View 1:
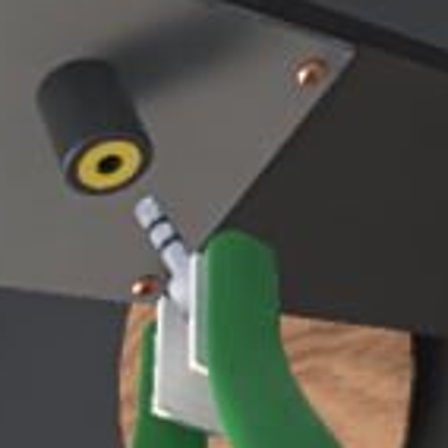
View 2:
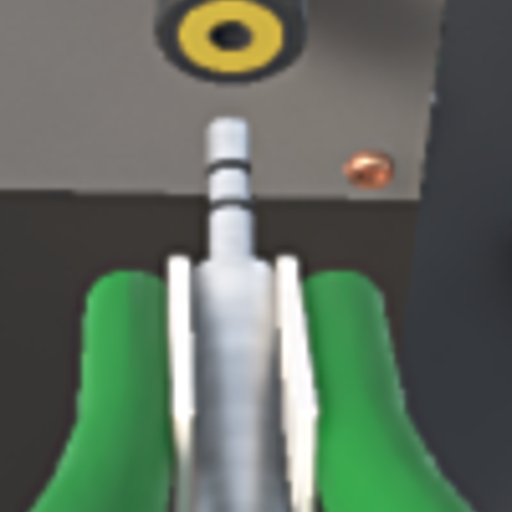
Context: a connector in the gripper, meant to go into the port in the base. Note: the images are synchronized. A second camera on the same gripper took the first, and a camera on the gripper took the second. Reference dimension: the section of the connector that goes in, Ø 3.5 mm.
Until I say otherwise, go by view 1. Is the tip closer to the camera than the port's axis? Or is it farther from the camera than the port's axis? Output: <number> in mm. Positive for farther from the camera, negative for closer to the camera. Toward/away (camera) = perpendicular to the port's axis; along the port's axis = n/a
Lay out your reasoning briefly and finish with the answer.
View 1: tip at (144, 203), port at (109, 164)
View 2: tip at (228, 124), port at (231, 36)
Let g be the gap along the axis, d the offset away from view 1's camera, and s the offset to the right in view 1
s ≈ 2.4 mm
In view 1 it looks 6.8 mm out along the axis: 0.75 g + 0.66 d - 0.01 s = 6.8
In view 2 it looks -0.2 mm across the axis (right is positive): -0.7 d + 0.71 s = -0.2
Solving: g = 6.7 mm, d = 2.7 mm
Answer: 2.7
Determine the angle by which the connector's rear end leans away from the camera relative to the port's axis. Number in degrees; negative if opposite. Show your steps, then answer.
If it were straight, the connector would be seen about 51° from end-on
It's seen about 56° from end-on
Its rear end leans 56 - 51 = 5° farther from the camera, so its tip points closer to the camera
Answer: 5
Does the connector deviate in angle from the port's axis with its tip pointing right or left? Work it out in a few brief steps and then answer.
Tip at (144, 203)
10 mm back along its center line: (178, 256)
If it were straight, that would be at (168, 257)
The difference has a component of 9.7 px right
At about 7.55 px/mm, that's 9.7 / 7.55 = 1.3 mm
Its rear end leans asin(1.3 / 10) = 7° that way, so its tip points left
Answer: left
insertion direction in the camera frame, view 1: [-0.34, -0.73, 0.59]
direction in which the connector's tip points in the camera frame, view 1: [-0.47, -0.72, 0.51]
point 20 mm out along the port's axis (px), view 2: (230, 228)
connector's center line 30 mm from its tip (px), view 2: (239, 480)
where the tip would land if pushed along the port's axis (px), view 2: (228, 64)
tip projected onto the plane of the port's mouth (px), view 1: (130, 169)
